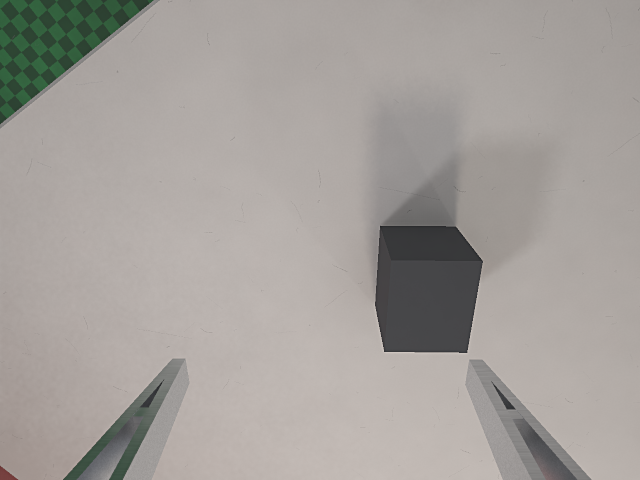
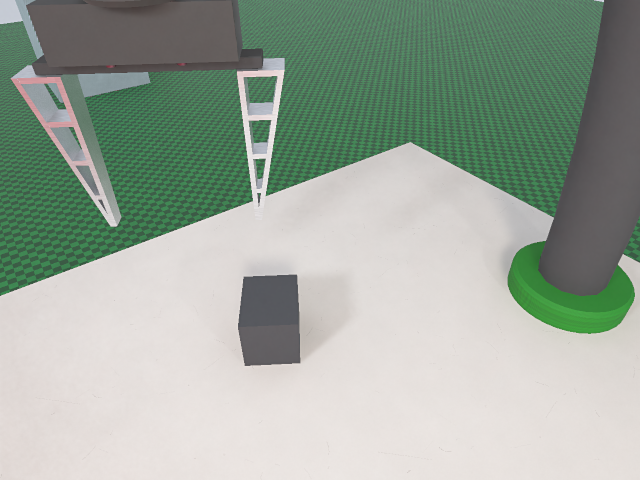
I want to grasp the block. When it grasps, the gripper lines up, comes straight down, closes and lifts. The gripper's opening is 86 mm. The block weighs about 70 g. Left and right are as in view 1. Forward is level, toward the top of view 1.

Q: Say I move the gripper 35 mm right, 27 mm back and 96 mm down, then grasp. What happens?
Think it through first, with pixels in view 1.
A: Open fingertips: (310, 290) and (469, 291)
Their height above the table: 5 mm
Way in: clear.
The fingers overlap it by 36 mm from their tips.
Width at the pads: 40 mm
Once gripped, the pads press on it about 5° from head-on.
Weight: about 70 g
Center of mass: (421, 286), 12 mm horizontally from the middle of where it's gripped
The pads can hold that.
Answer: It's held firmly, and lifts cleanly.

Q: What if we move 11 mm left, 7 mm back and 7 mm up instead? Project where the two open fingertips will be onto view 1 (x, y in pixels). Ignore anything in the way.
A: (147, 405) and (434, 407)

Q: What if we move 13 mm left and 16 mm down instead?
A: (163, 339) and (414, 340)
